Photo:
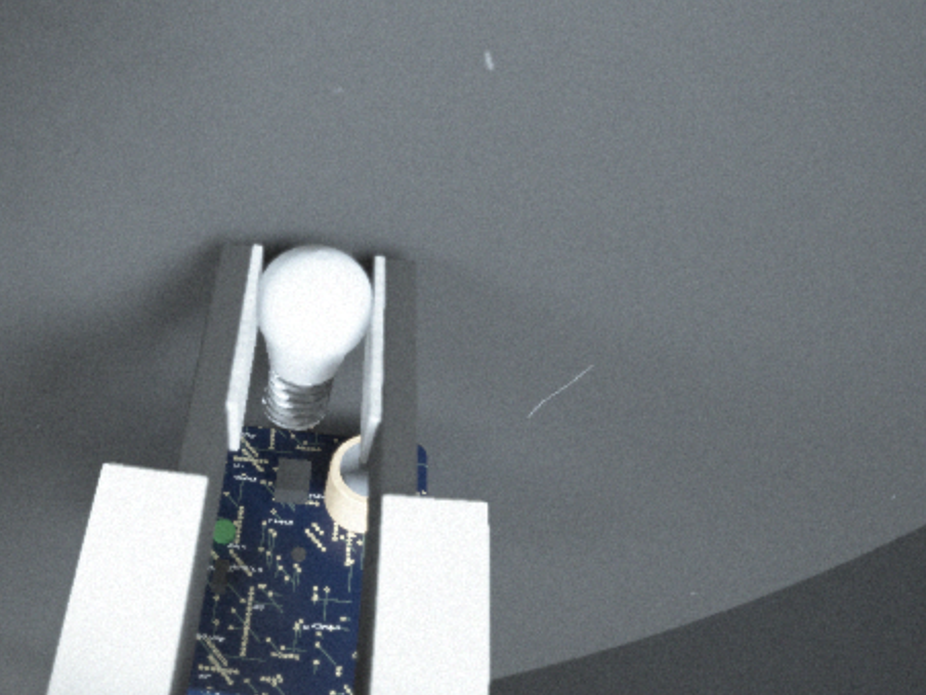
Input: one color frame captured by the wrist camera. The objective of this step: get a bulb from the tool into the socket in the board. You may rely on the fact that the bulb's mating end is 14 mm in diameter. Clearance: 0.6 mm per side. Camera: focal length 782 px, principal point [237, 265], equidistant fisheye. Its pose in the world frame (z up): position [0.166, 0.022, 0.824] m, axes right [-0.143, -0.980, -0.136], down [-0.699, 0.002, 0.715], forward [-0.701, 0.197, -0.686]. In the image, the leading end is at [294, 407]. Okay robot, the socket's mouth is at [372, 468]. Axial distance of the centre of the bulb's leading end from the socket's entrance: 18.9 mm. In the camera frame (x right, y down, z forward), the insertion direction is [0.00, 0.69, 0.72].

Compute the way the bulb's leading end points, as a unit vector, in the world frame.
[-0.96, 0.20, 0.18]
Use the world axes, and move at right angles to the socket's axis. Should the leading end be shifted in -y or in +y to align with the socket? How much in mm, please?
-y, 19.3 mm
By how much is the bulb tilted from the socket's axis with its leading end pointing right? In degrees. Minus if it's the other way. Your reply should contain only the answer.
-2
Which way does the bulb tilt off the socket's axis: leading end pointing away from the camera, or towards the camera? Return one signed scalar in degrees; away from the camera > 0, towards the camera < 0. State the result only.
-11
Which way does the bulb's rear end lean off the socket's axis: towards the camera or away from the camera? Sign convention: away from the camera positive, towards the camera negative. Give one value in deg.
11
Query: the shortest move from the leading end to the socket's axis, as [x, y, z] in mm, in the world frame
[-2.8, -19.3, 2.2]
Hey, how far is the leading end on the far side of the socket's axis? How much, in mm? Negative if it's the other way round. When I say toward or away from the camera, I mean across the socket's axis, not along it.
0.2
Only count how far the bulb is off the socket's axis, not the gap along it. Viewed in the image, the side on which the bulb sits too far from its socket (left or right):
Left
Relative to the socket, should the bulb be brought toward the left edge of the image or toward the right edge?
It should be brought toward the right edge.
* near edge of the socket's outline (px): [367, 497]
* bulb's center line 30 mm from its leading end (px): [315, 298]
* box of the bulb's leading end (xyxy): [262, 385, 325, 431]
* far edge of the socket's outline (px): [376, 441]
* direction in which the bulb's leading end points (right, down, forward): [-0.09, 0.80, 0.59]
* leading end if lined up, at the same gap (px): [384, 425]
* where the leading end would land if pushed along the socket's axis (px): [289, 452]
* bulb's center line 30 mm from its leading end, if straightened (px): [303, 317]
